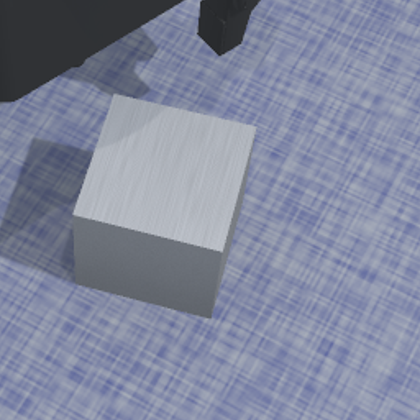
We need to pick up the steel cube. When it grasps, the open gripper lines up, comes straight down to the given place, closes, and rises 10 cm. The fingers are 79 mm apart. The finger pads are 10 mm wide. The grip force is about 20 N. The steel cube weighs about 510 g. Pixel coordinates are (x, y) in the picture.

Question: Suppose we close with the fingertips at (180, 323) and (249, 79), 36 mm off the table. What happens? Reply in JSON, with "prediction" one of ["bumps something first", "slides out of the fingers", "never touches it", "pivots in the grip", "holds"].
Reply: {"prediction": "holds"}
